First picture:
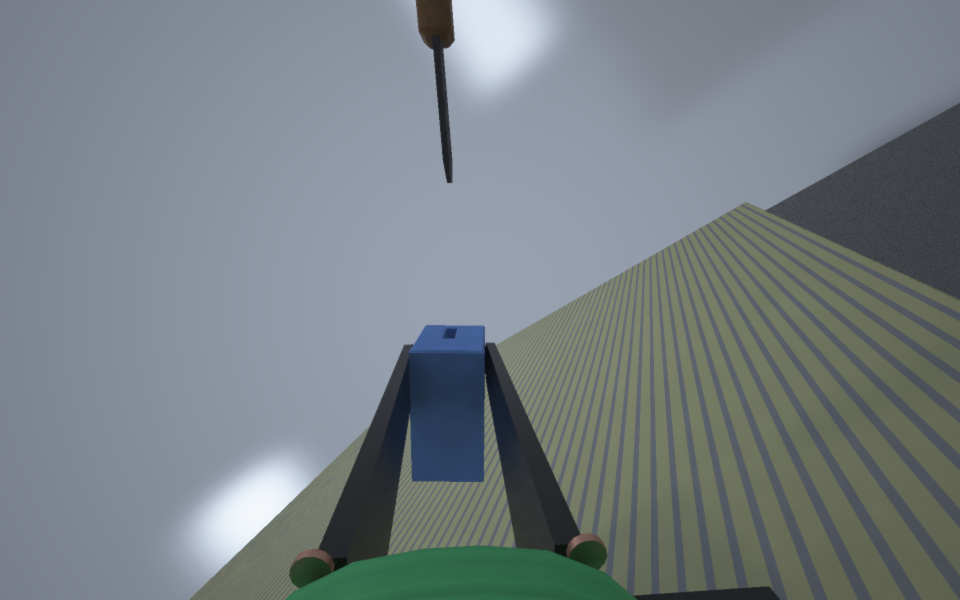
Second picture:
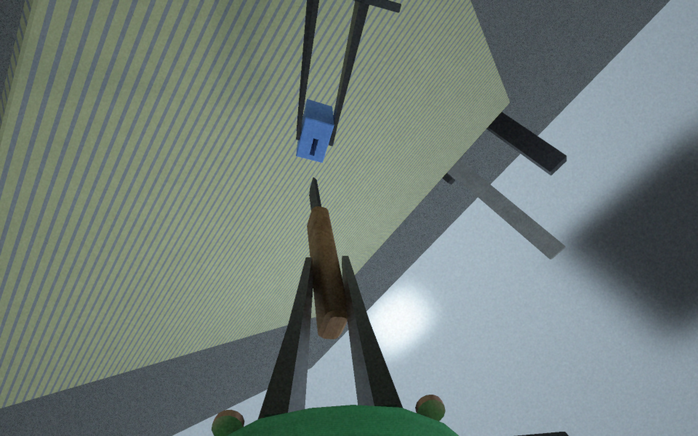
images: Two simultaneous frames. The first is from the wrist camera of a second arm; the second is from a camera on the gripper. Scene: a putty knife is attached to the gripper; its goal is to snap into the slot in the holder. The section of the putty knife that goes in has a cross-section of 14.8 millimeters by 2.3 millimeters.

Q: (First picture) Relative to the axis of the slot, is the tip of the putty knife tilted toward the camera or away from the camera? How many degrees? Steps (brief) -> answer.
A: Tip at (449, 183)
50 mm back along its center line: (437, 38)
If it were straight, that would be at (448, 42)
The difference has a component of 4.0 px toward the camera
At about 1.14 px/mm, that's 4.0 / 1.14 = 3.5 mm
Its rear end leans asin(3.5 / 50) = 4° that way, so its tip points away from the camera
So: 4° away
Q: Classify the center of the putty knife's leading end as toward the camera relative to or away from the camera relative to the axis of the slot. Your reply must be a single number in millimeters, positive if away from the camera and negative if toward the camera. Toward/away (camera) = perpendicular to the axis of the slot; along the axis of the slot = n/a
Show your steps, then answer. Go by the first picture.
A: The first picture: tip at (449, 183), slot at (450, 332)
The second picture: tip at (312, 182), slot at (313, 147)
Let g be the gap along the axis, d the offset away from the first picture's camera, and s the offset to the right in the first picture
s ≈ 0.2 mm
In the first picture it looks 57.9 mm out along the axis: 0.97 g + 0.24 d = 57.9
In the second picture it looks 27.6 mm out along the axis: 0.44 g + 0.89 d - 0.12 s = 27.6
Solving: g = 59.3 mm, d = 1.7 mm
So: 1.7
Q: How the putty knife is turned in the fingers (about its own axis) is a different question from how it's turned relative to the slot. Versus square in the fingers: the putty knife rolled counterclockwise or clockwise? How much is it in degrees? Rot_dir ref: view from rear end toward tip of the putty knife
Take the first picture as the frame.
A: 17° clockwise
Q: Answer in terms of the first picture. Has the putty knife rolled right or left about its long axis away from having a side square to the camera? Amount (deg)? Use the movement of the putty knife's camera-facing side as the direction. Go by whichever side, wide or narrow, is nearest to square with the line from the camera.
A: 5° left
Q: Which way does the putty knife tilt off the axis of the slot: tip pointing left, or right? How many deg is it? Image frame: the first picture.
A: 4° right
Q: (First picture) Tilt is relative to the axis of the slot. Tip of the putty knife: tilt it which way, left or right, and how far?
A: 4° to the left
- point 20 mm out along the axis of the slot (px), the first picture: (449, 283)
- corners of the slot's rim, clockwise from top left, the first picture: (446, 327), (457, 327), (454, 338), (442, 337)
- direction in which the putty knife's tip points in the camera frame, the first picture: [0.07, 0.97, 0.25]
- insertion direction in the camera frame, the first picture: [-0.01, 0.98, 0.18]
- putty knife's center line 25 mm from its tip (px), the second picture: (314, 198)
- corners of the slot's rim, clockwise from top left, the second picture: (313, 138), (318, 139), (313, 155), (309, 154)
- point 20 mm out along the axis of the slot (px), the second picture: (313, 157)
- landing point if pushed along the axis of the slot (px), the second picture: (313, 149)
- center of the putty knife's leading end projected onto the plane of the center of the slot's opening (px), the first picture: (450, 331)
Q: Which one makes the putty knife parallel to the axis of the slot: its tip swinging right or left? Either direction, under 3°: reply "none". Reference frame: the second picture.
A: right
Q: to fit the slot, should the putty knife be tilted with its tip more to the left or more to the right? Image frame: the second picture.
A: right
